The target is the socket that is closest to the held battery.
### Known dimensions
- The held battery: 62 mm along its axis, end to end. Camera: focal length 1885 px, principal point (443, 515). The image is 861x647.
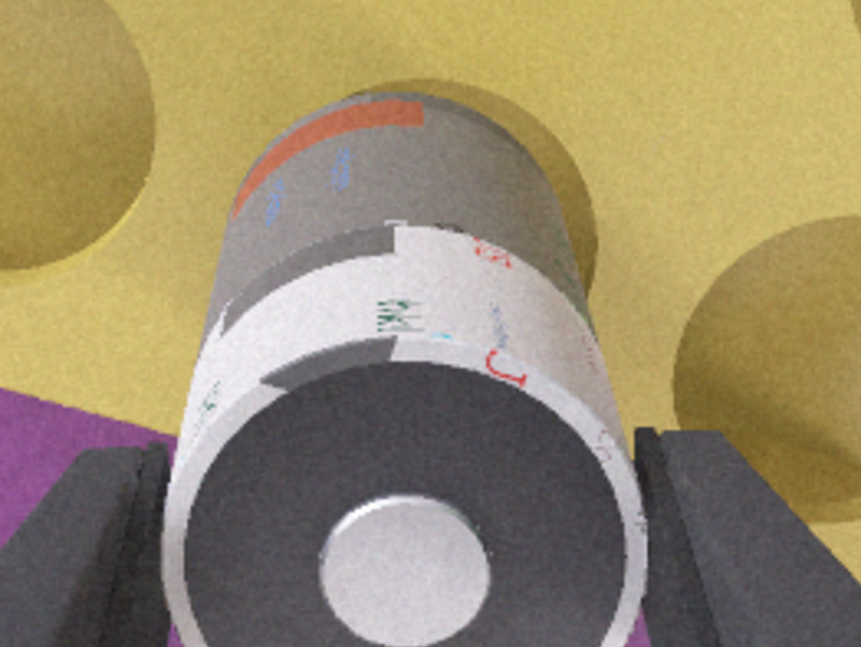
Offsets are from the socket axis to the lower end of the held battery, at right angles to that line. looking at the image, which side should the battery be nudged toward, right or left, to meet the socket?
right

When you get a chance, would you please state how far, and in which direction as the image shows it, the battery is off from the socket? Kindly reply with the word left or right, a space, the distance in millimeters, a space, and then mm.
left 2.7 mm

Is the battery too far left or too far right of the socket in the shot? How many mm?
Left, 2.7 mm
